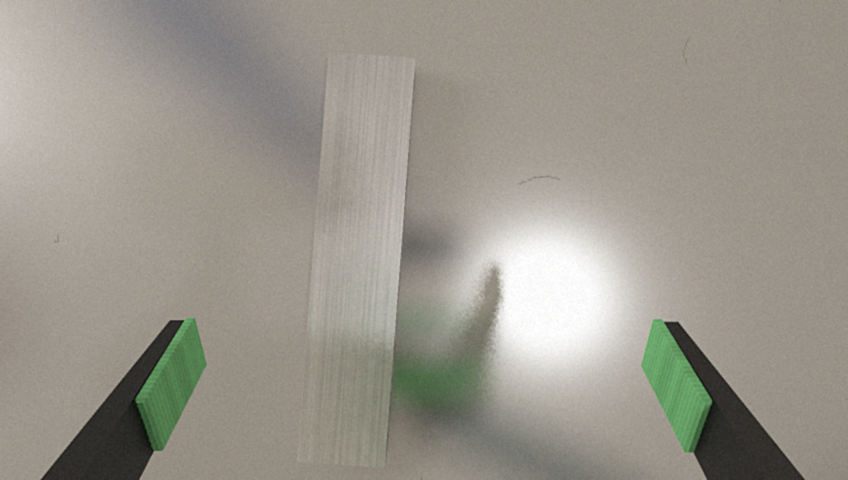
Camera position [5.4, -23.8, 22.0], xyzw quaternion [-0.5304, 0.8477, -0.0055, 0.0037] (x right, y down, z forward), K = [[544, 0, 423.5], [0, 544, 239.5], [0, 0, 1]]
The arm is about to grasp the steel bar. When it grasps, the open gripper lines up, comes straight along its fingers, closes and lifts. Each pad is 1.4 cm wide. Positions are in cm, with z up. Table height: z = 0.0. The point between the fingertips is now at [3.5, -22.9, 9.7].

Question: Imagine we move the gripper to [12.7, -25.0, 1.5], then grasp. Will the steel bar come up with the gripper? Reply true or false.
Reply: false

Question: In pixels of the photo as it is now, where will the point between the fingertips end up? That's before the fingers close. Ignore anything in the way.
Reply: [367, 62]

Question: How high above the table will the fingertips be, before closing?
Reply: 1.5 cm

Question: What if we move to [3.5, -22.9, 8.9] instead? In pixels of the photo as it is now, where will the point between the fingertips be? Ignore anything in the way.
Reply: [423, 336]

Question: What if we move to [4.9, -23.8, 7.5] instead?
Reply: [431, 266]

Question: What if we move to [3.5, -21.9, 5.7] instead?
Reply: [393, 333]

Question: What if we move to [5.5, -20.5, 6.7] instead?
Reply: [316, 297]

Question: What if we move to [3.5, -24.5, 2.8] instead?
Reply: [464, 288]

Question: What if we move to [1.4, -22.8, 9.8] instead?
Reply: [459, 429]

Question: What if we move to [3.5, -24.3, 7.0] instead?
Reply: [470, 302]

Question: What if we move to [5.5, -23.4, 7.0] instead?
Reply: [410, 251]
